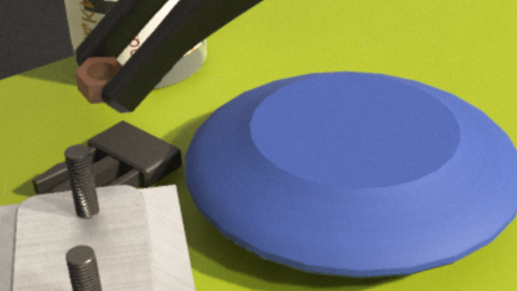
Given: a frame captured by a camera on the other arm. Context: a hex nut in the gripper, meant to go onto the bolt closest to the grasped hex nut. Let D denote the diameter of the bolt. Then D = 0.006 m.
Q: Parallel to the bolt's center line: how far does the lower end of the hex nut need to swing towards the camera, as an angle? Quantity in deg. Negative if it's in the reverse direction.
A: 10
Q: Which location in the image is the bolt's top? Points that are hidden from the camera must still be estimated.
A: (76, 151)
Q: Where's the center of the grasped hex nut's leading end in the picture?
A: (103, 89)
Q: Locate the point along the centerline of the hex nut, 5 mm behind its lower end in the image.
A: (101, 71)
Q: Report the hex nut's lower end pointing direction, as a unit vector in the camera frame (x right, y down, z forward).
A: [-0.03, 0.64, 0.77]
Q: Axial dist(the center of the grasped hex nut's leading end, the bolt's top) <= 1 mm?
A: no
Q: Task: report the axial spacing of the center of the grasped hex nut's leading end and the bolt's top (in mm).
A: 15.2 mm
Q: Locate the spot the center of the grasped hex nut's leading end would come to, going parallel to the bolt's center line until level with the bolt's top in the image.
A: (112, 147)
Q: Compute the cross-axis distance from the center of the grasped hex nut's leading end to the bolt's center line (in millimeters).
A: 8.2 mm
